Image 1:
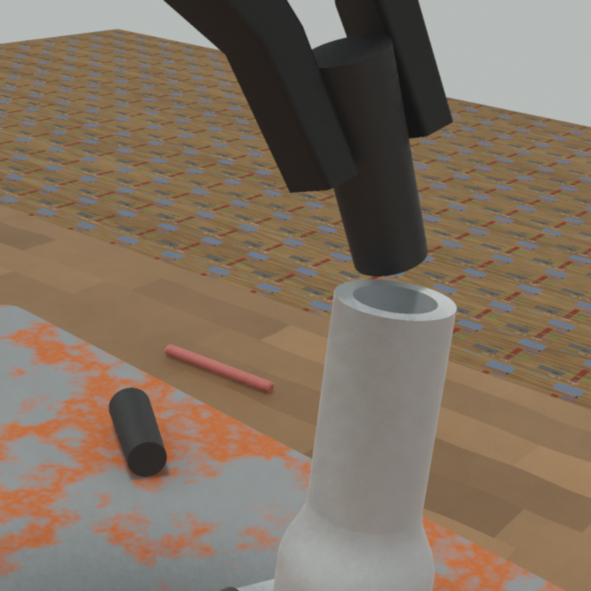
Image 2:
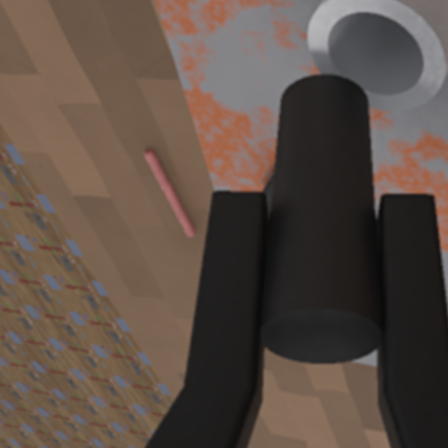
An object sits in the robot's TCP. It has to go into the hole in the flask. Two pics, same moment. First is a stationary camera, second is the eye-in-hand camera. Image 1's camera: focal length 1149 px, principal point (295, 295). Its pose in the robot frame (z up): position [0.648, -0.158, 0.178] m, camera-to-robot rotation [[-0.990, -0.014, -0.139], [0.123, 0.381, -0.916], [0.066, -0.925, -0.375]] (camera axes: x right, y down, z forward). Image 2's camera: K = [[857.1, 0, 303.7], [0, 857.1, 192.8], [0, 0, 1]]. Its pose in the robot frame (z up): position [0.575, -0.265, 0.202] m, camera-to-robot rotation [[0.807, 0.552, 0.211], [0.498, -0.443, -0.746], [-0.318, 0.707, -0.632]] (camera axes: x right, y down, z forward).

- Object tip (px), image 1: (390, 257)
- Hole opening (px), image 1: (395, 299)
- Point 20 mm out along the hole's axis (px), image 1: (411, 193)
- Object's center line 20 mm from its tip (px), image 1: (369, 162)
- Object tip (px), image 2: (324, 104)
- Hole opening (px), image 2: (374, 55)
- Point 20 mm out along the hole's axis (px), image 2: (326, 140)
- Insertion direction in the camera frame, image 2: [0.39, -0.70, 0.60]
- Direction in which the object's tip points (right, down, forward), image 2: [0.03, -0.81, 0.59]
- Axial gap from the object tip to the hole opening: 4.6 mm
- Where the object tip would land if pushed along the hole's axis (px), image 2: (335, 87)
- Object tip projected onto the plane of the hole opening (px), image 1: (387, 280)
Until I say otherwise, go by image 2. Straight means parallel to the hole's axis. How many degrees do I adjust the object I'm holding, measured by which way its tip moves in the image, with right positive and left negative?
22°
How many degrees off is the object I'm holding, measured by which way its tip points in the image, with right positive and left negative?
-22°
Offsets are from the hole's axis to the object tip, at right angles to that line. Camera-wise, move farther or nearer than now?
Nearer
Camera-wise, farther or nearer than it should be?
Farther
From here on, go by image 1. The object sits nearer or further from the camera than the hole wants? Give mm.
Further, 10.8 mm.
